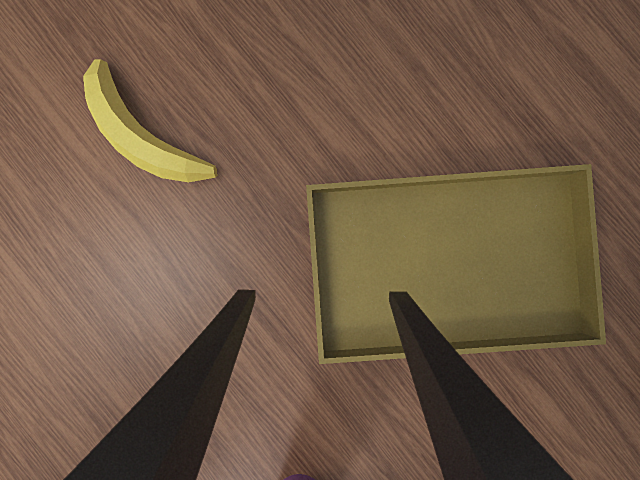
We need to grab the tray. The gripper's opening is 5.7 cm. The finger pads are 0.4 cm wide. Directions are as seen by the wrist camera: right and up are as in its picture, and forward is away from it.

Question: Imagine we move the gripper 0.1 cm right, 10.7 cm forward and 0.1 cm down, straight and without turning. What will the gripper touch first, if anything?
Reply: Nothing
